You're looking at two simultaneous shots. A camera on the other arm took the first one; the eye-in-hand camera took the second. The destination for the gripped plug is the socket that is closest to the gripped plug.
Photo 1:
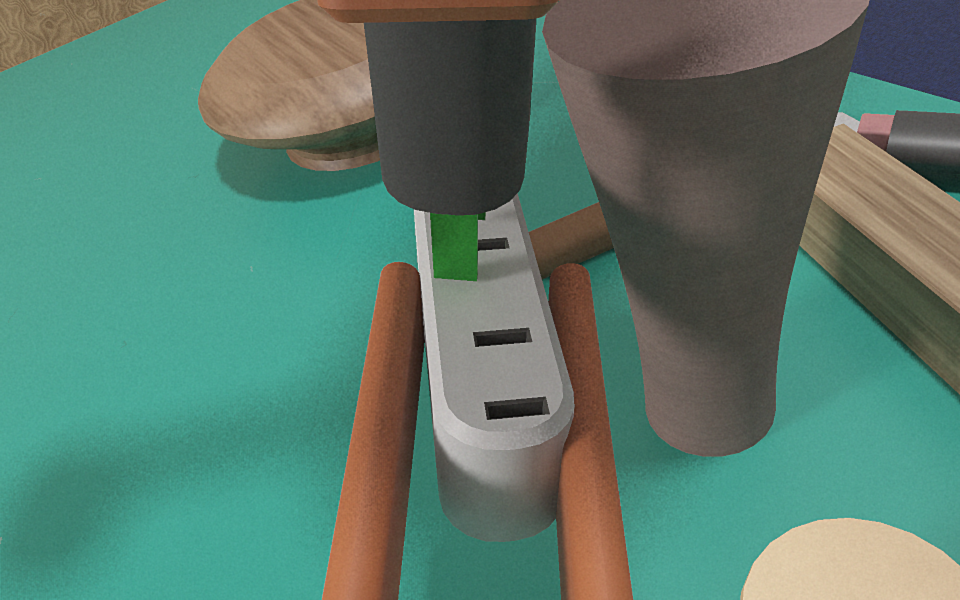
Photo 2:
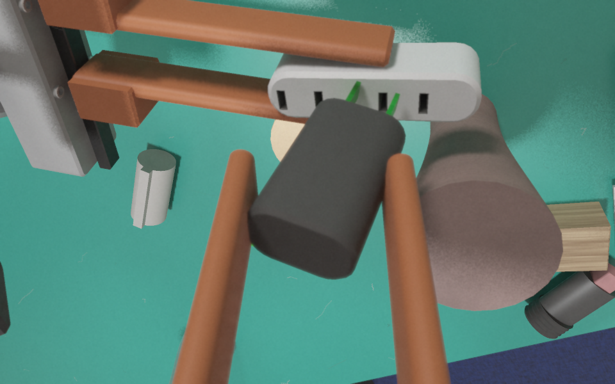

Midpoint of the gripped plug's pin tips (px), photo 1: (460, 246)
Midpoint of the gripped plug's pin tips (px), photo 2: (376, 95)
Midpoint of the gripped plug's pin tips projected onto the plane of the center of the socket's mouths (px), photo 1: (461, 253)
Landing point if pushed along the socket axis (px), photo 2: (377, 92)
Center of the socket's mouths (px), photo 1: (479, 221)
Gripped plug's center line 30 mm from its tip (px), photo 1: (457, 75)

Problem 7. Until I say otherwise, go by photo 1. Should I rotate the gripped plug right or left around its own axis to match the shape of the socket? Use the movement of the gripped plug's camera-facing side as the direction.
Right

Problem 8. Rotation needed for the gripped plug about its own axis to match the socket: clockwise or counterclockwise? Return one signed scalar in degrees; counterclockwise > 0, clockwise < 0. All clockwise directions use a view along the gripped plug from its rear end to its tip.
12.4

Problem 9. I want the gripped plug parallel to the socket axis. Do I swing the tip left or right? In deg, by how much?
Right, 0.5°

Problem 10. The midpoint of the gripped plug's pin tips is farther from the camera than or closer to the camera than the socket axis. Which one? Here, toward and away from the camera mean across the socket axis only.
Closer

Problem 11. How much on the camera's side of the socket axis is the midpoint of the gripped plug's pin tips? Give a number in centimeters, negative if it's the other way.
0.85
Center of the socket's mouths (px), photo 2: (402, 103)
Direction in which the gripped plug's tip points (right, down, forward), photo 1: [-0.01, 0.64, 0.77]
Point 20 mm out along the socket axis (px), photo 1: (478, 106)
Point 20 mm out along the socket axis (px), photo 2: (398, 141)
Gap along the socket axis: 0.13 cm

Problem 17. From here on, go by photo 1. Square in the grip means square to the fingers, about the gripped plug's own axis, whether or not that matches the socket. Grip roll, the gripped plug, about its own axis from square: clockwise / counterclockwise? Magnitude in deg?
Clockwise, 6.2°
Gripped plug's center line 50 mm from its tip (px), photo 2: (321, 200)

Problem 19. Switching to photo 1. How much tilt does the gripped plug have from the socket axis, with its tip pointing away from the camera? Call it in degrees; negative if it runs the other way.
9.5
